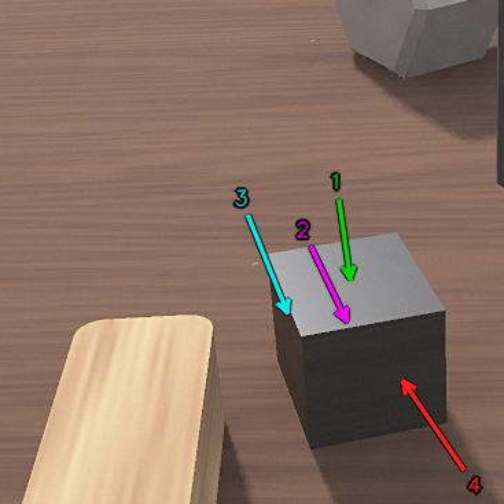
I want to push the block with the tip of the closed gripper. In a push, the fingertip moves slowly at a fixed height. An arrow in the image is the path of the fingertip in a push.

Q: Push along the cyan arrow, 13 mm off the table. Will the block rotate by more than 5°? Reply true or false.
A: true
